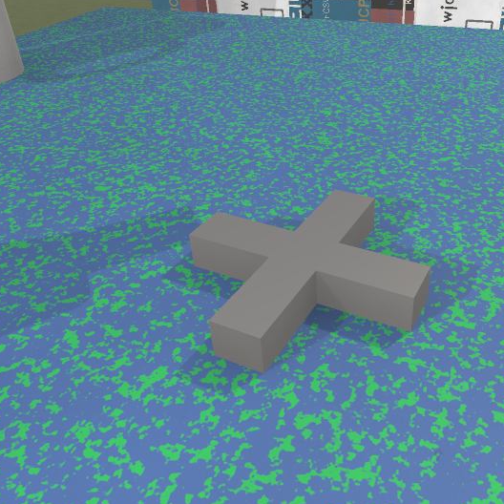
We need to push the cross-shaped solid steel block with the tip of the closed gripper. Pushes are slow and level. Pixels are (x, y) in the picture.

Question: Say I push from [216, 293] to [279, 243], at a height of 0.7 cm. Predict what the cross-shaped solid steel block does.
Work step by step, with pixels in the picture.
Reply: In the picture, it goes mostly right.
The center of mass is at [305, 266].
The push's line passes above the center of mass.
Pushing right, above the center of mass, turns it clockwise.
Answer: It slides, and turns clockwise by about 25° (seen from above).
